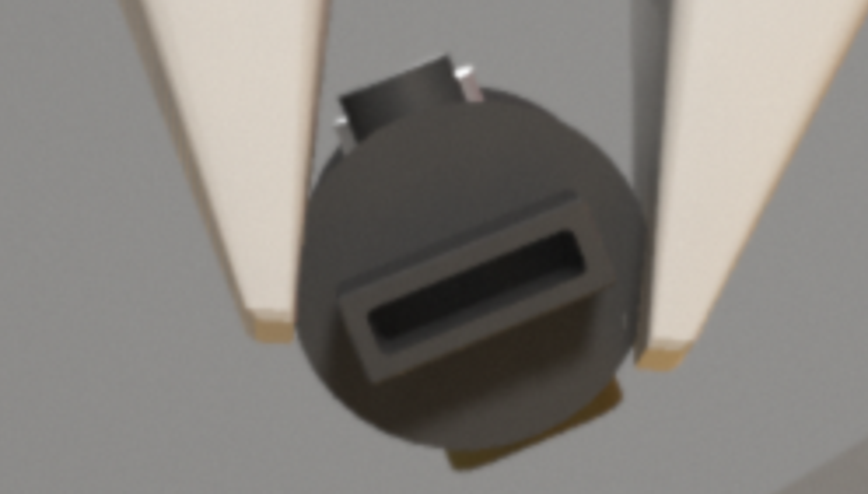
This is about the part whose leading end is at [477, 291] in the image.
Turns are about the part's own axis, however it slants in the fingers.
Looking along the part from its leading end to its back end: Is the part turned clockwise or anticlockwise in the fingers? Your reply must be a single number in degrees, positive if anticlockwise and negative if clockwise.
27.2
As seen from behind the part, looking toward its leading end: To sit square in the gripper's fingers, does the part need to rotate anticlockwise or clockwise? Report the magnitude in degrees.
27.2 degrees anticlockwise
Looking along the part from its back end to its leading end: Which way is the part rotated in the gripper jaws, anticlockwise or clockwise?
Clockwise
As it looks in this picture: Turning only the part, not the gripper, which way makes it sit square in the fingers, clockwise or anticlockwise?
Clockwise
